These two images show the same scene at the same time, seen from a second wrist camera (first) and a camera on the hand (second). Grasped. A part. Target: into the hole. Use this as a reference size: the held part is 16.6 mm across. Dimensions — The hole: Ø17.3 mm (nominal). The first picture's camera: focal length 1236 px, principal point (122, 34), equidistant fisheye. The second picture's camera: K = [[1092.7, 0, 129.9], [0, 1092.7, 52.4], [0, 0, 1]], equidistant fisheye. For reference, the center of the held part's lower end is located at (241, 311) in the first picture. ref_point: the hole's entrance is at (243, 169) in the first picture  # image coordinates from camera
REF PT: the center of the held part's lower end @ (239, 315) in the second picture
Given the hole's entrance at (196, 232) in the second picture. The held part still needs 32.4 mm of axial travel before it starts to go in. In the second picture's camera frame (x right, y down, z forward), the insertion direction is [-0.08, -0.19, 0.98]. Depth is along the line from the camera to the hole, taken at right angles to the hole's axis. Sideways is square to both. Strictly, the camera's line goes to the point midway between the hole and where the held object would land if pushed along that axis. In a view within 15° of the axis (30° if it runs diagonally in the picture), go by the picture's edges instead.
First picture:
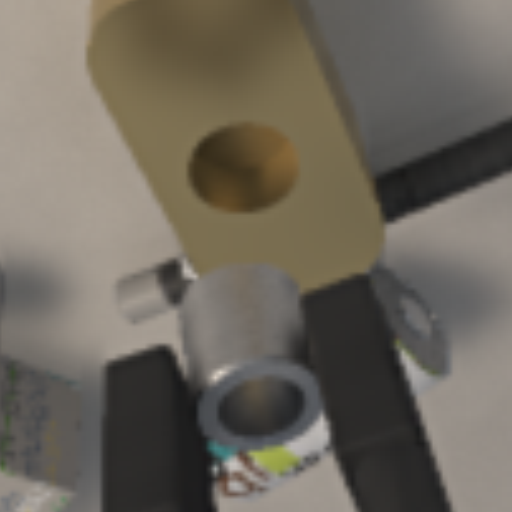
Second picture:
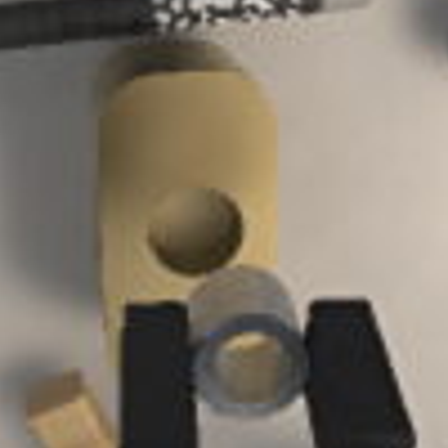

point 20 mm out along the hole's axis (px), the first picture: (253, 253)
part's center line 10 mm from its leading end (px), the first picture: (252, 363)
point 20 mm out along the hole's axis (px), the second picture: (213, 275)
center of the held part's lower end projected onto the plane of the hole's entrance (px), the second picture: (207, 239)
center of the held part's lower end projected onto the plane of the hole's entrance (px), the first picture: (227, 166)
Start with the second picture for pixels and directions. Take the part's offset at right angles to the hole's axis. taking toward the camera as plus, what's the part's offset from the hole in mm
-2.2 mm
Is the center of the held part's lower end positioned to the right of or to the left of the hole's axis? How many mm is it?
1.4 mm right
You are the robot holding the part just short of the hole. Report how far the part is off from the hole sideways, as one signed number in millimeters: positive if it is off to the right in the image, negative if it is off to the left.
+1.4 mm
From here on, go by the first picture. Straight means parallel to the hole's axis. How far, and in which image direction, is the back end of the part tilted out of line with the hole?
4.4° to the right
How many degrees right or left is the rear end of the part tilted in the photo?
4.4° right.
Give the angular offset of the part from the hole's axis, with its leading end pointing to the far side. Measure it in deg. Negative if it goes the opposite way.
0.7
